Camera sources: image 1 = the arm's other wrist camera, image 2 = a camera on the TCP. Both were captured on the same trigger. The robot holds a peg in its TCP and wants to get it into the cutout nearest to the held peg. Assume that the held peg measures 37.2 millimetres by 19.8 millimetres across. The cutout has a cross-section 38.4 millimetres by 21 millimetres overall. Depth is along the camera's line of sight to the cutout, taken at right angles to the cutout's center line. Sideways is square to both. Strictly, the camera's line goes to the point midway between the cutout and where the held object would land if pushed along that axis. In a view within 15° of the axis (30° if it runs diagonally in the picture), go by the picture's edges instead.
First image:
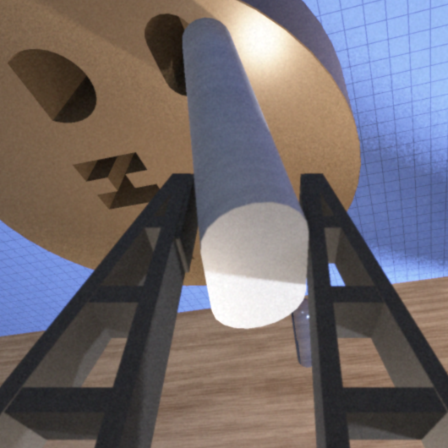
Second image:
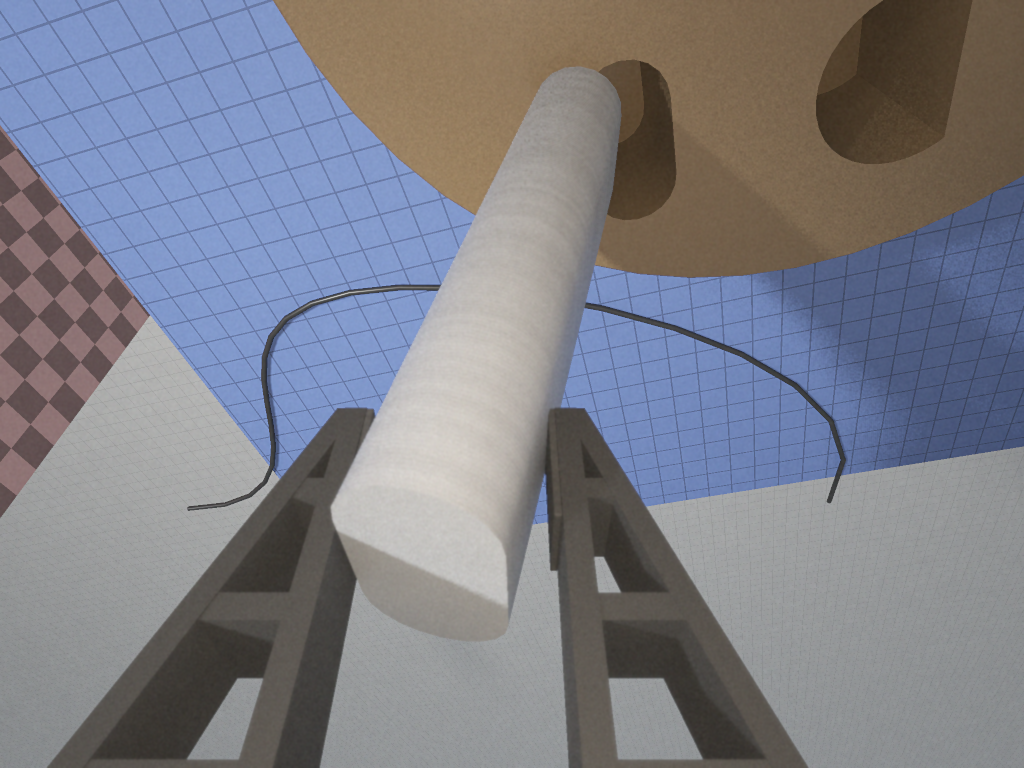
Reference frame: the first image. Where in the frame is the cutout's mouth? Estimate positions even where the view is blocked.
(179, 58)
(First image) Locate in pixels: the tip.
(209, 63)
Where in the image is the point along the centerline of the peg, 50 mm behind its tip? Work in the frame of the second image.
(529, 279)
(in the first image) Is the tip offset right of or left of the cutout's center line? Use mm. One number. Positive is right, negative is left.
12.2
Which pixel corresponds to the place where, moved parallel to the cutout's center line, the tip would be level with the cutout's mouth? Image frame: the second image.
(573, 144)
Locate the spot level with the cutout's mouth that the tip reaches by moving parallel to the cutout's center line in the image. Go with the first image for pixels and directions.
(210, 59)
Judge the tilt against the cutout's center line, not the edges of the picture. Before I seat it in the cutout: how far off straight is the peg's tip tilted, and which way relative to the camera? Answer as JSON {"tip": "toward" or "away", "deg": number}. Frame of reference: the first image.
{"tip": "away", "deg": 11}
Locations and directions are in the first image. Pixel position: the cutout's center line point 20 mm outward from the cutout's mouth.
(169, 82)
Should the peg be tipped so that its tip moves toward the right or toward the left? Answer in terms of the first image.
Its tip should move toward the right.
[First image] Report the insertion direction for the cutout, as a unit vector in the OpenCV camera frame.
[0.00, -0.66, 0.75]
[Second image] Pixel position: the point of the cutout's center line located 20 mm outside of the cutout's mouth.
(641, 182)
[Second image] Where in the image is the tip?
(574, 150)
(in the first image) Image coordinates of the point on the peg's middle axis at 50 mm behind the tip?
(223, 123)
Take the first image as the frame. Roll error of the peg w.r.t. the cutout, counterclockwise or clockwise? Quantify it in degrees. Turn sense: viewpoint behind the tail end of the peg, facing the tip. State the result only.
Clockwise, 14°
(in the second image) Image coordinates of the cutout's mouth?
(628, 146)
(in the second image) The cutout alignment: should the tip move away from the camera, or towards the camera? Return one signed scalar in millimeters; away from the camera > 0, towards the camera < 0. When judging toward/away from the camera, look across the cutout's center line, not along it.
5.0
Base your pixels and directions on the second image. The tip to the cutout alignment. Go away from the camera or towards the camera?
Away
